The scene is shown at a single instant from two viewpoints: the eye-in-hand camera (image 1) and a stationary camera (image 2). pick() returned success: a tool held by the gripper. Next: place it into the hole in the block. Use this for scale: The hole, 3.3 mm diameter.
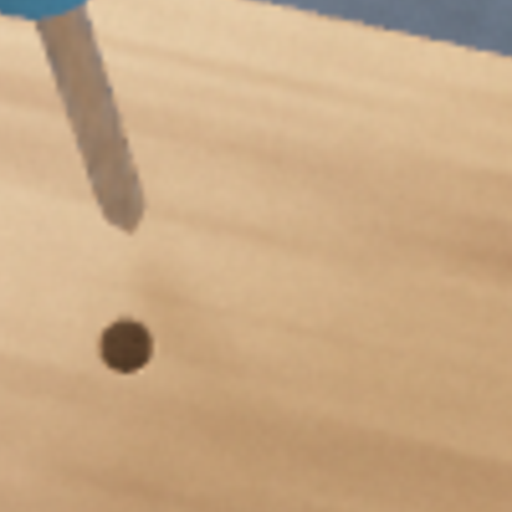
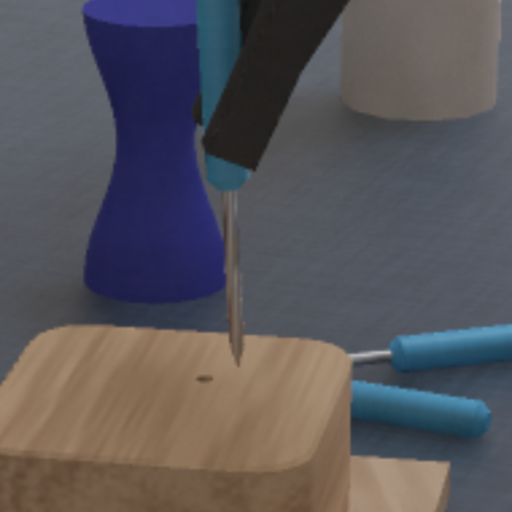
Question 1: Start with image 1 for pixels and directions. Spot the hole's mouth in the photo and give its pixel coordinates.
(126, 344)
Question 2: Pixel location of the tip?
(131, 231)
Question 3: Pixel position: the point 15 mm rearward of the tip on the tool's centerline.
(97, 126)
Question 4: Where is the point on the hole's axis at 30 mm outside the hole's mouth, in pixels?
(138, 101)
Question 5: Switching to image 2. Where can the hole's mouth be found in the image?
(204, 378)
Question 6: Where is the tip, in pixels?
(238, 367)
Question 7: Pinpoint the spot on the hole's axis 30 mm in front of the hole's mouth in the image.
(205, 224)
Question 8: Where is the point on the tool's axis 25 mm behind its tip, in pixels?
(230, 234)
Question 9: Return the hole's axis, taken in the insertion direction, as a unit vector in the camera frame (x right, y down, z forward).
[-0.01, 0.97, 0.25]
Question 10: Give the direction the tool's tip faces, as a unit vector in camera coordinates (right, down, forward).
[0.05, 0.99, 0.11]
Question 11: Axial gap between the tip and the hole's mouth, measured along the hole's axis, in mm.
2.1 mm
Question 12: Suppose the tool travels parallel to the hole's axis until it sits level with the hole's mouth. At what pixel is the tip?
(238, 378)
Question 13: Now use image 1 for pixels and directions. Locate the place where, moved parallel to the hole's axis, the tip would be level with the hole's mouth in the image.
(130, 246)
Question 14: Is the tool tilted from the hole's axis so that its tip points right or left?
right
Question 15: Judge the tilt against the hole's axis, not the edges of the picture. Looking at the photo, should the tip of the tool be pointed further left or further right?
It should be pointed further left.
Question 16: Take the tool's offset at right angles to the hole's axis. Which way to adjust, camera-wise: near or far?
Near.
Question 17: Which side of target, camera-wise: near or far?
Far.
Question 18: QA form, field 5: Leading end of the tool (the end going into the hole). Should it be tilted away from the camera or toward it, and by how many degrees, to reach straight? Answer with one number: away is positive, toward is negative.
-3°
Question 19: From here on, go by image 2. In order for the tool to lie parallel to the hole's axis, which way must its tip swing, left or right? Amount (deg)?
4 deg left
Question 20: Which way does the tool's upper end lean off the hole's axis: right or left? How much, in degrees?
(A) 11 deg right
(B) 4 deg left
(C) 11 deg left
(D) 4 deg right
B
